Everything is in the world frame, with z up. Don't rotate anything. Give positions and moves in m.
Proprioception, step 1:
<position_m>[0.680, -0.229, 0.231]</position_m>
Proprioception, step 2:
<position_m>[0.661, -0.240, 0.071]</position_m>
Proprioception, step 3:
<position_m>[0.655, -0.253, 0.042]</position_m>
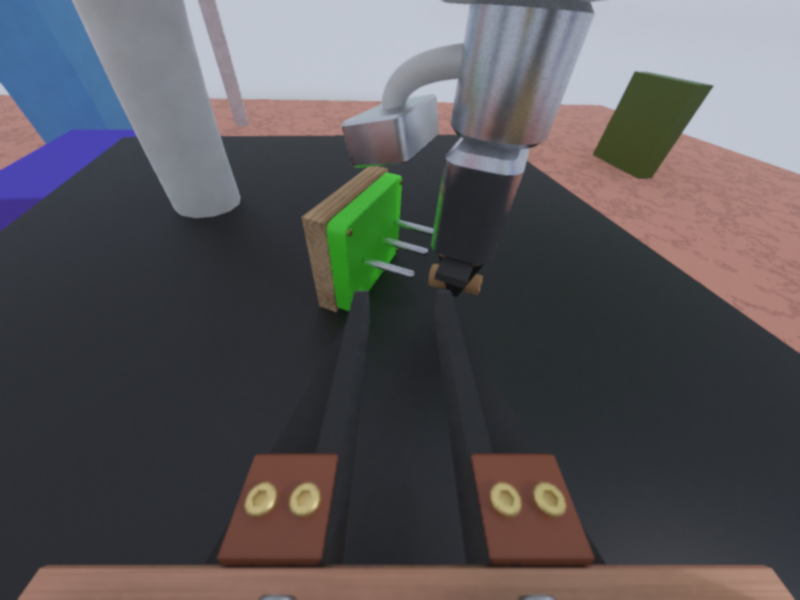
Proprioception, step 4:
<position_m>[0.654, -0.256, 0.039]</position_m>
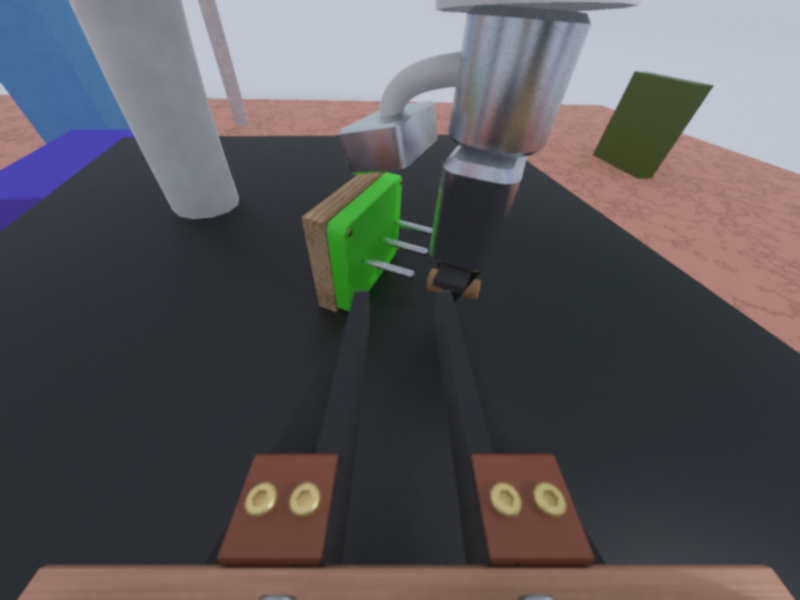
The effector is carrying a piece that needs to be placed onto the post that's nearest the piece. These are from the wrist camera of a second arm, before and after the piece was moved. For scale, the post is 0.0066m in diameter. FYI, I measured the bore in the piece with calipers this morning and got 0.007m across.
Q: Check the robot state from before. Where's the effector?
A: [0.654, -0.256, 0.039]
